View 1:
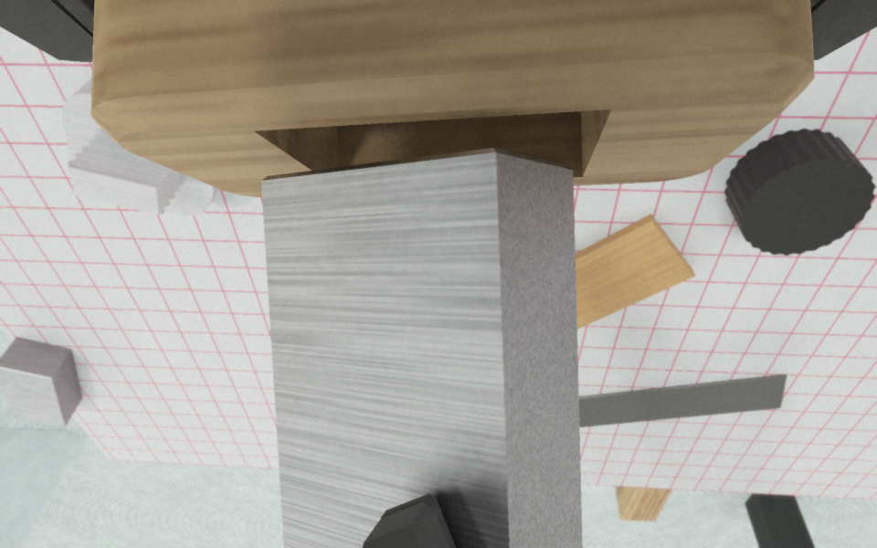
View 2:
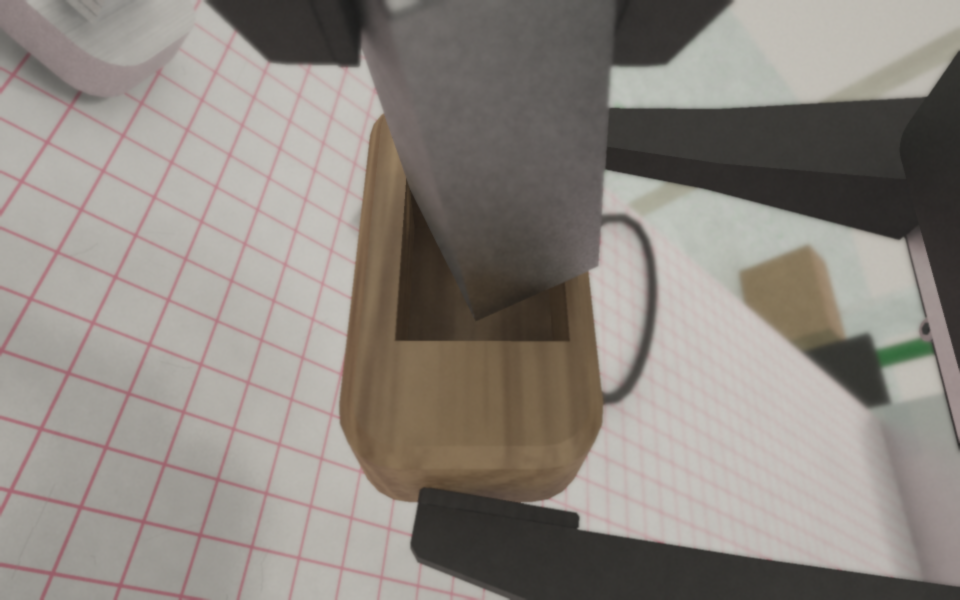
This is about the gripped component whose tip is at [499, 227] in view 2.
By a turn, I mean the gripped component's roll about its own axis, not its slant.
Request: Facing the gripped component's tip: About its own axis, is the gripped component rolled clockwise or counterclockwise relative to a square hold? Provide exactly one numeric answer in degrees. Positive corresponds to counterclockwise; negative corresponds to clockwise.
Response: -23

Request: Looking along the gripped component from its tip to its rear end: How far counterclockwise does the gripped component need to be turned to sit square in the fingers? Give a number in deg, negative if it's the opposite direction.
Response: +23

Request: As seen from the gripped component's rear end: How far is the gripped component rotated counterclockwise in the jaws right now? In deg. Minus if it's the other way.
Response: +23
